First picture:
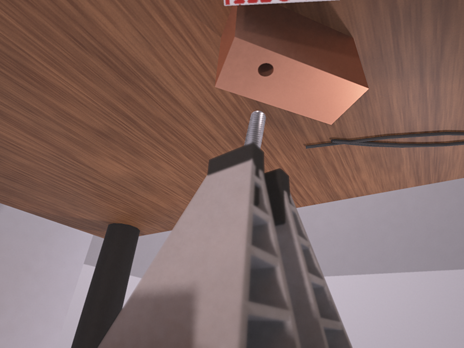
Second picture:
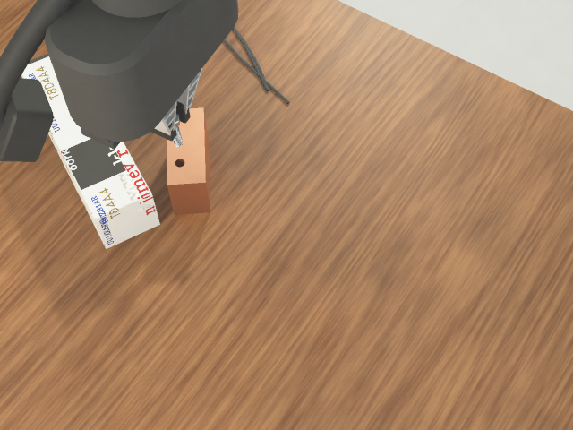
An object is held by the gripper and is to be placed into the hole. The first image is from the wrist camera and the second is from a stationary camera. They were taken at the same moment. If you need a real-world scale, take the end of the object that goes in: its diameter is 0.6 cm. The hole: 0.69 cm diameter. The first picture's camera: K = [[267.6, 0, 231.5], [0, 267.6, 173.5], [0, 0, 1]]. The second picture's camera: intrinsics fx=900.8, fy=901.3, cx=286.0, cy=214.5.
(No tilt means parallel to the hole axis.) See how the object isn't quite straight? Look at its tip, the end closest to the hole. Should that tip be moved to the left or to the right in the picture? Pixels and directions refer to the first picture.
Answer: Left
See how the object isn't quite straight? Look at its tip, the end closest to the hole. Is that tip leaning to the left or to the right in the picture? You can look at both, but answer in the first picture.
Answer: Right
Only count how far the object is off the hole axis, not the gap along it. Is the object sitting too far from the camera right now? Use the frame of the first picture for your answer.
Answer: Yes
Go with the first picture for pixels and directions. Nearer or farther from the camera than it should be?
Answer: farther
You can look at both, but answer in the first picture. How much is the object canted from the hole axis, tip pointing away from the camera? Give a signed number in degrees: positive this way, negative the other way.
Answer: 4.4
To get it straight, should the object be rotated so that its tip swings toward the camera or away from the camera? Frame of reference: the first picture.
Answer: Toward the camera
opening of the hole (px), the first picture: [265, 69]
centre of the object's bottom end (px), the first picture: [258, 116]
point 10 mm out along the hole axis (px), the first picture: [266, 85]
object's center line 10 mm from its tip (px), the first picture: [254, 134]
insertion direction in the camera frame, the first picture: [0.05, -0.85, 0.52]
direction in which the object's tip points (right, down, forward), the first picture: [0.19, -0.80, 0.56]
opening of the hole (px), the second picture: [180, 162]
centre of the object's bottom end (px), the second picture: [178, 143]
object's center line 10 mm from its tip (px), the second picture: [176, 136]
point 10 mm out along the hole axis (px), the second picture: [178, 154]
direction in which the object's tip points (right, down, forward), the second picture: [0.02, 0.39, 0.92]
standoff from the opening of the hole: 26 mm
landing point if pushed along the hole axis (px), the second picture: [183, 165]
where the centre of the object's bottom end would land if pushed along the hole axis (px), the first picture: [258, 71]
